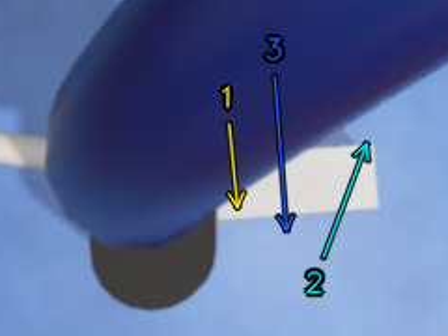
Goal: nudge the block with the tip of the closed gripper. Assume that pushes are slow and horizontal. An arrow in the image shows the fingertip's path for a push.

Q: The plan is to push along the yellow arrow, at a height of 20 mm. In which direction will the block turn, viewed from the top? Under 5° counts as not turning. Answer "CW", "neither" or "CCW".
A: CCW

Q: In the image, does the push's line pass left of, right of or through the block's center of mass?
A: Left of it

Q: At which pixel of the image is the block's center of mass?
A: (291, 184)

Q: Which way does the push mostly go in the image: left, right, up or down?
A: down
